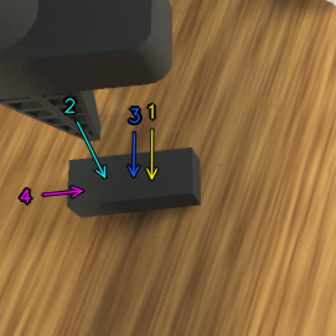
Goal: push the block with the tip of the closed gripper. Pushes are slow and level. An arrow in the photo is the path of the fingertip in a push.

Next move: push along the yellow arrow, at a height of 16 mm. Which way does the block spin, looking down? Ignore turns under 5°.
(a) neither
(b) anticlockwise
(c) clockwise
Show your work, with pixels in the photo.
The push goes from [152, 129] to [151, 178].
In the photo, it goes mostly down.
The center of mass is at [135, 182].
The push's line passes right of the center of mass.
Pushing down, right of the center of mass, turns it clockwise.
Answer: c
